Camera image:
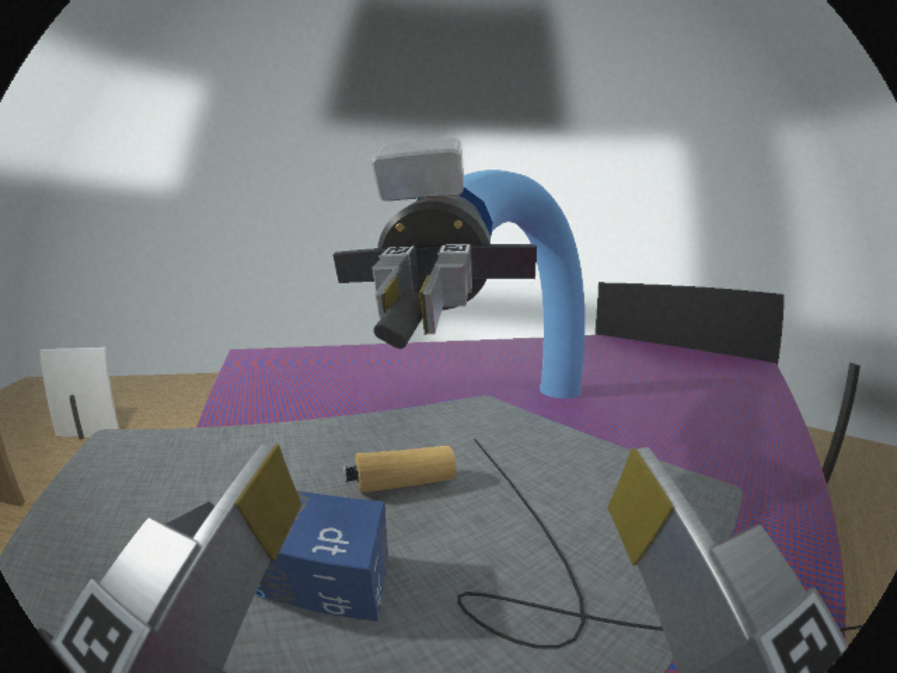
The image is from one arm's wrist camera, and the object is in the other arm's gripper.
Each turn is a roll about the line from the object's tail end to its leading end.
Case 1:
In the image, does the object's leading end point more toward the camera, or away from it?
Toward

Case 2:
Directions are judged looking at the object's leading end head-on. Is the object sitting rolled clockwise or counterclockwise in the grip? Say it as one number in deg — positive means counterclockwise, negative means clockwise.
-29.3

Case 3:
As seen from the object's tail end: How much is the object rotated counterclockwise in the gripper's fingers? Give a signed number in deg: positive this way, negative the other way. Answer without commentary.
29.3

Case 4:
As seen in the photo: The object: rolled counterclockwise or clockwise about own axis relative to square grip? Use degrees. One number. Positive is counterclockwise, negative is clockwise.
-29.3
